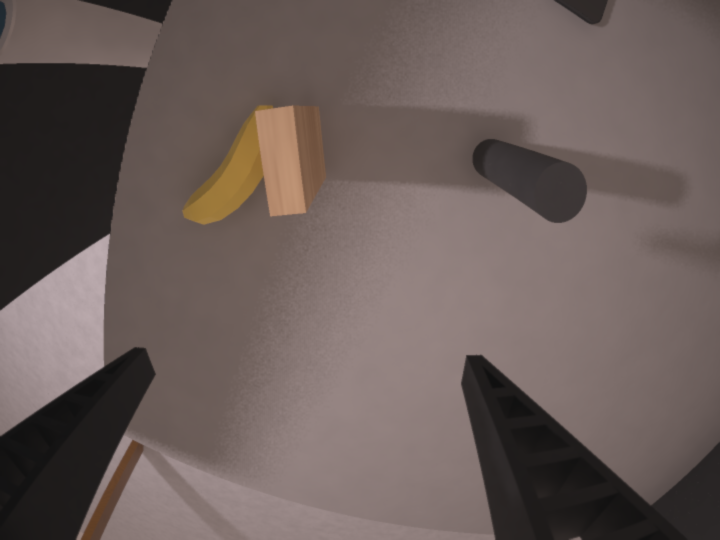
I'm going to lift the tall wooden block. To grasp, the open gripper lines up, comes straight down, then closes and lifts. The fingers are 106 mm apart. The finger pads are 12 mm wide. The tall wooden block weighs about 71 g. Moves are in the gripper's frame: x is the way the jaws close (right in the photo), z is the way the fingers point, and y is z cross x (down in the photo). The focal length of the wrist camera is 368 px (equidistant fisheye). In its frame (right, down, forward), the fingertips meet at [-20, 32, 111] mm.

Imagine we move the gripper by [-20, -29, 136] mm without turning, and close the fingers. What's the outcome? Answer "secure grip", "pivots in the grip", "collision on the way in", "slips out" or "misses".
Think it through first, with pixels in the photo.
Open fingertips: [219, 190] and [384, 184]
Their height above the table: 68 mm
Way in: clear.
The fingers overlap it by 35 mm from their tips.
Width at the pads: 20 mm
Once gripped, the pads press on it head-on.
Weight: about 71 g
Center of mass: [298, 150], 20 mm horizontally from the middle of where it's gripped
The pads can hold that.
Answer: secure grip

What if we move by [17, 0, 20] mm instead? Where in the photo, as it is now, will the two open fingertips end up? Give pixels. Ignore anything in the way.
[211, 331] and [495, 331]

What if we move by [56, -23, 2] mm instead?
[296, 306] and [623, 299]

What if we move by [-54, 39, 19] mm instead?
[106, 389] and [310, 411]

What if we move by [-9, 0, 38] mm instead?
[173, 306] and [420, 308]

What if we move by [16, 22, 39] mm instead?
[234, 349] and [473, 349]

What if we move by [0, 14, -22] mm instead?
[138, 434] and [469, 452]

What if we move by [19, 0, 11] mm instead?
[208, 347] and [509, 347]
